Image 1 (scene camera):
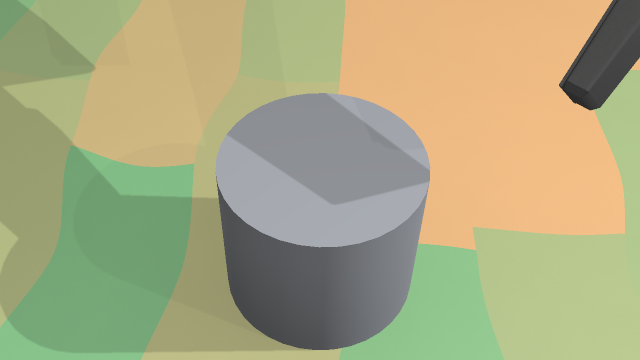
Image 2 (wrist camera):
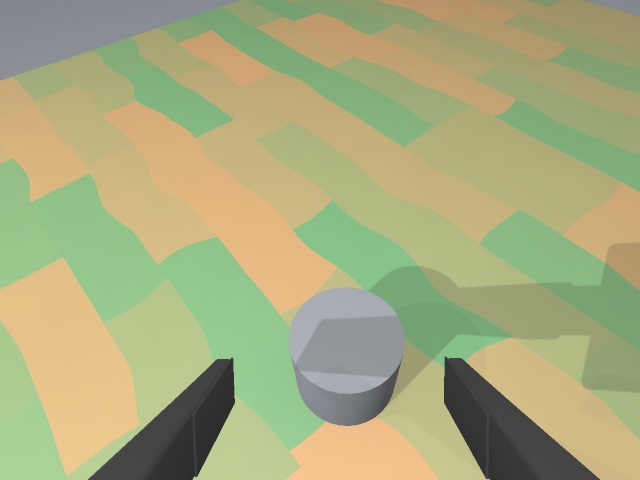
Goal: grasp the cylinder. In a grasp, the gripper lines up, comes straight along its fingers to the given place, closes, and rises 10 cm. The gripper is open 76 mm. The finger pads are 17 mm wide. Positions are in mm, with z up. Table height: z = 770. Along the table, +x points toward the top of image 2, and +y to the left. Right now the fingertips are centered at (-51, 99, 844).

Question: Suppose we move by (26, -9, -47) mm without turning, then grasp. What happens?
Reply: It's held firmly, and lifts cleanly.
